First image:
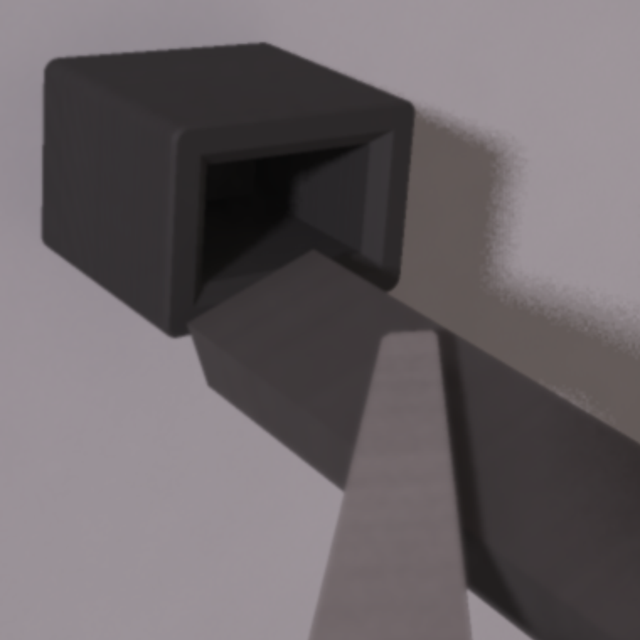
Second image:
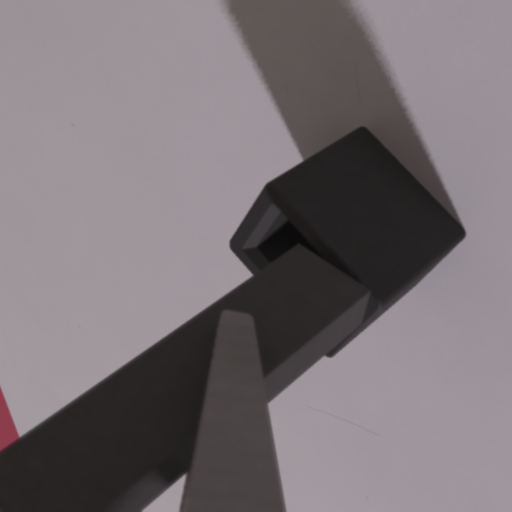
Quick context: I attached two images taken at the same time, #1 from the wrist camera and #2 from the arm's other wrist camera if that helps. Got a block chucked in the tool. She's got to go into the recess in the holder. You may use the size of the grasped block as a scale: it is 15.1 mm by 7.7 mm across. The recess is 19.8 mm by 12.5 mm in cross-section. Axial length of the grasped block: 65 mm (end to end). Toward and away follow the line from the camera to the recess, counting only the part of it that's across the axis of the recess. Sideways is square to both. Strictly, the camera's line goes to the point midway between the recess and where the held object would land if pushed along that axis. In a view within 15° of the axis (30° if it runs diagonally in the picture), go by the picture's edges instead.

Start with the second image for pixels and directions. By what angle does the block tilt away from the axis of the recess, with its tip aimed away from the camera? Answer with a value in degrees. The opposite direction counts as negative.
+1

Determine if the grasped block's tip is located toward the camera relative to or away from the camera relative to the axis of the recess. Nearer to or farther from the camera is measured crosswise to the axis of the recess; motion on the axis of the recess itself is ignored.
Toward

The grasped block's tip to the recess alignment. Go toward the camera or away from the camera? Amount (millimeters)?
Away, 9.4 mm

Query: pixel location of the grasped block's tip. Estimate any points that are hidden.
x=333, y=281

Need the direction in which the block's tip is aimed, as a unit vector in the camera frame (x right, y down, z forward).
[0.66, -0.41, 0.63]

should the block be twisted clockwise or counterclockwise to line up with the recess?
clockwise

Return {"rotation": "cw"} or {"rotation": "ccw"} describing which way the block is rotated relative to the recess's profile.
{"rotation": "ccw"}

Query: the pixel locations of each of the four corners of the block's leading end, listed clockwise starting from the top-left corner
x=305, y=248, x=368, y=289, x=361, y=314, x=300, y=273

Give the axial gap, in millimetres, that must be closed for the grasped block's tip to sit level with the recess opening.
2.5 mm

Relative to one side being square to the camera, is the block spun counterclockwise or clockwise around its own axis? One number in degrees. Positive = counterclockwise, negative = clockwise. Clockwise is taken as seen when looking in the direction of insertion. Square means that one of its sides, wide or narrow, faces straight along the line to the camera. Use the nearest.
+28

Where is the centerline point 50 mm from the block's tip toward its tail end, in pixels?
x=103, y=457

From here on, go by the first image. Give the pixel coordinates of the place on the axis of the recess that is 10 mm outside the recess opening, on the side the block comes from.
x=354, y=247

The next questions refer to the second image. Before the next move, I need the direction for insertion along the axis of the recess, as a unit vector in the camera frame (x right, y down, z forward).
[0.66, -0.42, 0.62]

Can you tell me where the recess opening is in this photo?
x=298, y=273

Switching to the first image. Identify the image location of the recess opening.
x=297, y=216

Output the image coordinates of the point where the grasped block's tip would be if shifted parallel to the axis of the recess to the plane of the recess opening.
x=243, y=304

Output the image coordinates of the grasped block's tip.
x=256, y=313

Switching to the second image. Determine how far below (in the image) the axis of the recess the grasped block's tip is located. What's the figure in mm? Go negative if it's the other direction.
+4.6

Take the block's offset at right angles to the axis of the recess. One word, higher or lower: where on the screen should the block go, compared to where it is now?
higher

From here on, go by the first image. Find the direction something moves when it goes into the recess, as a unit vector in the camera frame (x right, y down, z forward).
[-0.65, -0.28, 0.71]

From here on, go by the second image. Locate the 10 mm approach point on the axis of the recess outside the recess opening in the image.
x=261, y=300

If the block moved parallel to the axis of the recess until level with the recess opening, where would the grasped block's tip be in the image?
x=342, y=274

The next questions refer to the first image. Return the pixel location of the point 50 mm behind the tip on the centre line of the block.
x=611, y=556

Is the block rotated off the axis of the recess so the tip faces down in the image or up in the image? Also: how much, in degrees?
Up, 1 degree
